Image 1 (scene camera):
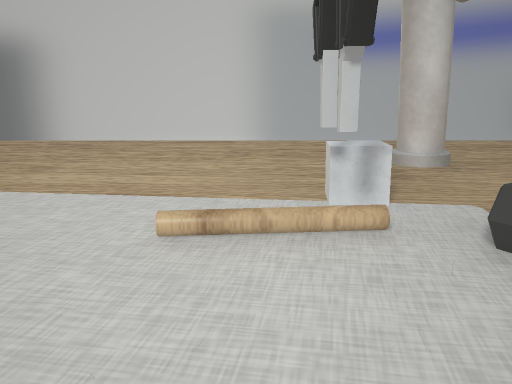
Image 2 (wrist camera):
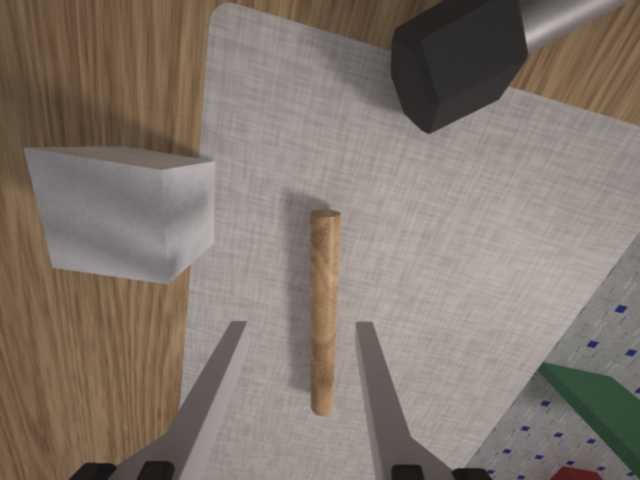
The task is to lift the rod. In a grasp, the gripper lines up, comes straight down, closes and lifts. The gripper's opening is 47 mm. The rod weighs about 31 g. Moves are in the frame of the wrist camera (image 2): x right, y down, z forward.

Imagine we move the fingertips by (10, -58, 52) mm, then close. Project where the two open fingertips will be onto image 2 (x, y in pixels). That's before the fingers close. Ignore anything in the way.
(286, 214) and (359, 214)

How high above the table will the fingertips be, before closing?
8 mm

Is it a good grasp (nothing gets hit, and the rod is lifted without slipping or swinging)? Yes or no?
Yes

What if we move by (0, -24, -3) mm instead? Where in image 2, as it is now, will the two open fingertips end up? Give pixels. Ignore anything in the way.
(247, 280) and (356, 280)

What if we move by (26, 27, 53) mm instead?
(311, 344) and (384, 345)
